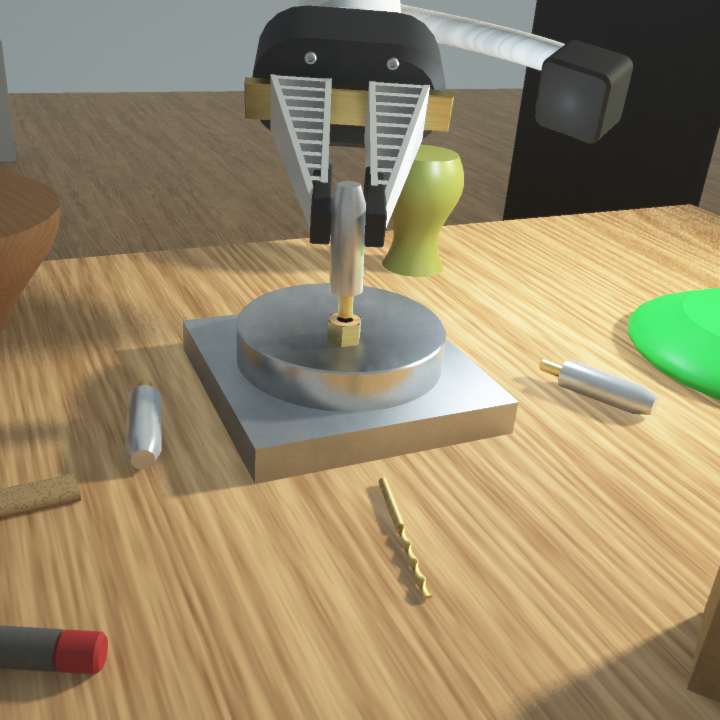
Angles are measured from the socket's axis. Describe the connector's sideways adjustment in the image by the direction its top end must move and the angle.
Right, 2°
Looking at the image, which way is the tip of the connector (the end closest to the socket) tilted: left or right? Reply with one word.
right
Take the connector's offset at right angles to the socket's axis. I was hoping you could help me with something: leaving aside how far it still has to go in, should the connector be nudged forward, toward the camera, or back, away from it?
forward
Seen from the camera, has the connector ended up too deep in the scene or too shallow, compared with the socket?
Too deep
